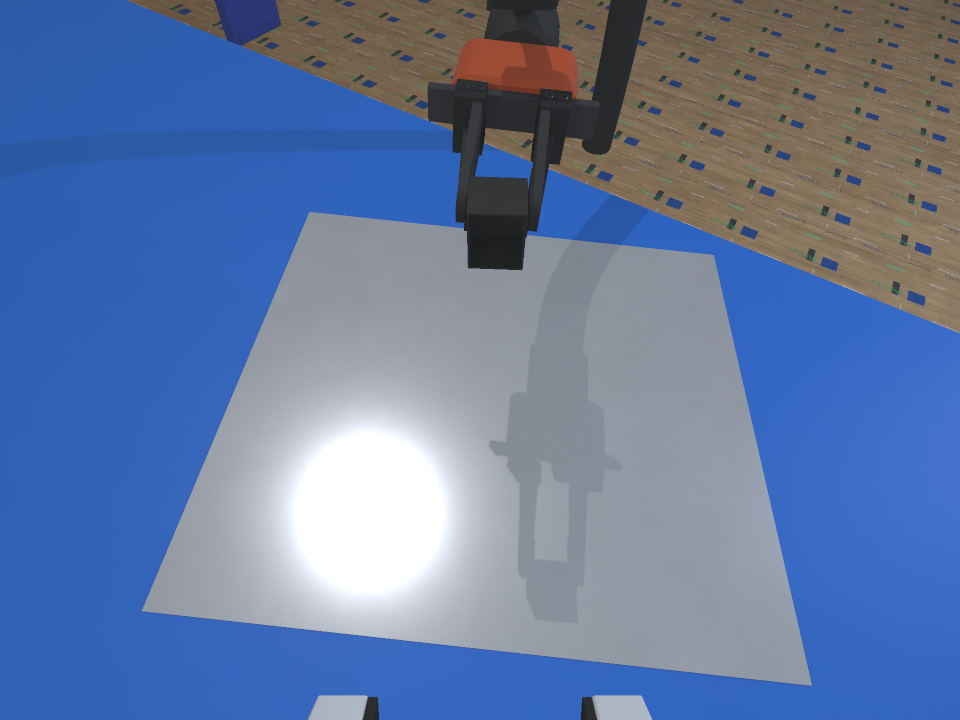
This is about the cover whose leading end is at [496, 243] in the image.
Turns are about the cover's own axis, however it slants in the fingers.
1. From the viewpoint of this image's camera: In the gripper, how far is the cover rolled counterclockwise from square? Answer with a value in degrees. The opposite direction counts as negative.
3.1

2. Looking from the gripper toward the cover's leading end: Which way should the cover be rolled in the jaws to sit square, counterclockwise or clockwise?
Counterclockwise

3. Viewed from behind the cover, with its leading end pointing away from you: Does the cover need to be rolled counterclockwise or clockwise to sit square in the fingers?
Counterclockwise
